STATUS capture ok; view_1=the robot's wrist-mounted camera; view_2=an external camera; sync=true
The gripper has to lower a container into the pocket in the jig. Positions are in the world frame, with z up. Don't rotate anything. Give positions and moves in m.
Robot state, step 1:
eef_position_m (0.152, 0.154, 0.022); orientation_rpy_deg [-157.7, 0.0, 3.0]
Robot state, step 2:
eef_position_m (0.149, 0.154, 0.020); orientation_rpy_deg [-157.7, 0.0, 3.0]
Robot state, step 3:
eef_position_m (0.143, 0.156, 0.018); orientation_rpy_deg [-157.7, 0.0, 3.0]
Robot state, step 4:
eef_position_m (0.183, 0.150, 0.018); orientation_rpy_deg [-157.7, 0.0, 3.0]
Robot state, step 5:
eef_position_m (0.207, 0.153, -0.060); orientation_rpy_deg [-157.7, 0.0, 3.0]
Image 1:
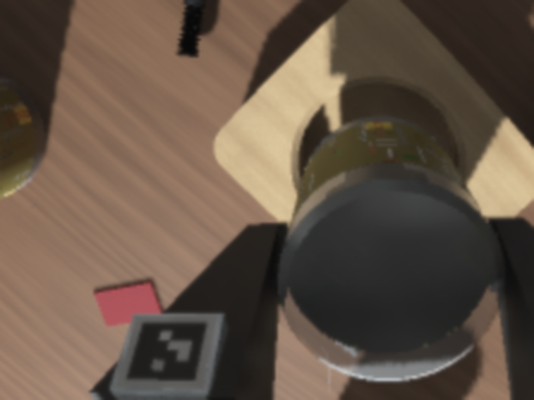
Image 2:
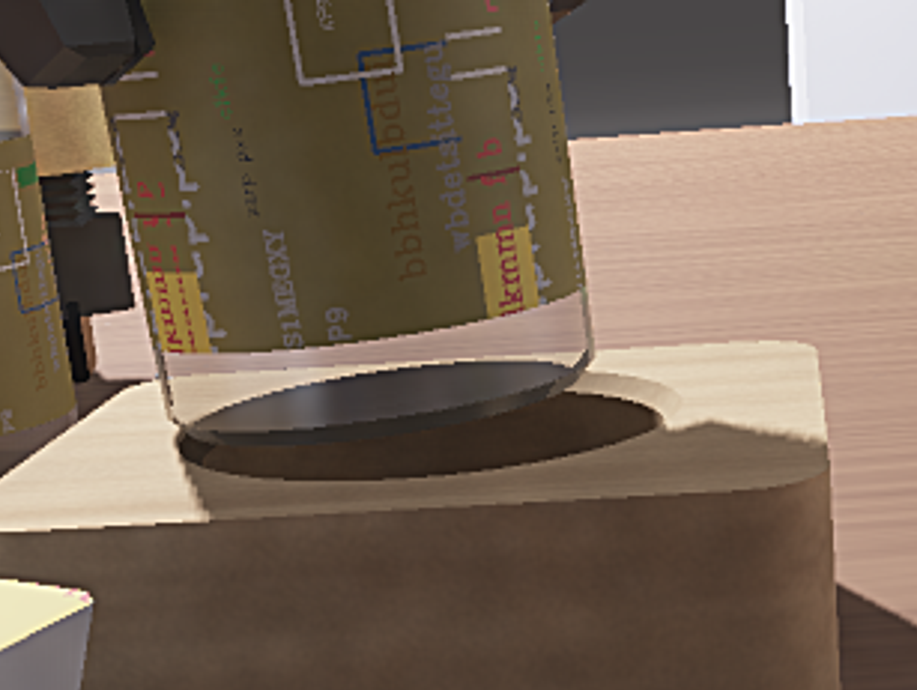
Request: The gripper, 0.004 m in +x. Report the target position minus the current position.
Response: (0.004, 0.000, 0.000)

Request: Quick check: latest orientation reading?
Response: [-157.7, 0.0, 3.0]
